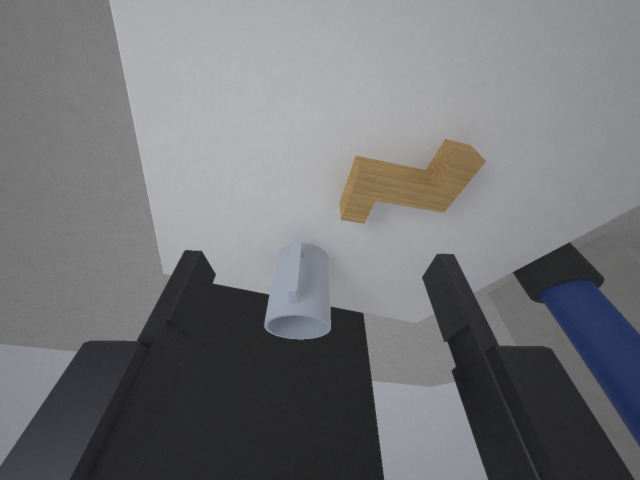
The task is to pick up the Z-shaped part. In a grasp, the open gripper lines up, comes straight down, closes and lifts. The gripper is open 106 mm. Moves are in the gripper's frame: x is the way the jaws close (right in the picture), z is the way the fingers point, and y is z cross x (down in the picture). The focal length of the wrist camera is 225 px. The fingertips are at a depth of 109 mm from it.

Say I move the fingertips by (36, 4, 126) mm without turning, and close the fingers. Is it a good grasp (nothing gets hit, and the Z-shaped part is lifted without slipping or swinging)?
No

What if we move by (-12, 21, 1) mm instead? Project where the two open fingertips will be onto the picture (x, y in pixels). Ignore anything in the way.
(200, 283) and (392, 286)

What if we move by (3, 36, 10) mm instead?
(240, 284) and (407, 286)

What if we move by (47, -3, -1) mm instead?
(305, 262) and (530, 265)

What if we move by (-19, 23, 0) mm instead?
(190, 286) and (379, 289)

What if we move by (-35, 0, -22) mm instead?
(109, 304) and (361, 308)

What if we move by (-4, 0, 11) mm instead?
(209, 246) and (415, 248)

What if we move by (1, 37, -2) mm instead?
(232, 302) and (409, 305)

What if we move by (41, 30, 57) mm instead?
(303, 225) and (443, 227)
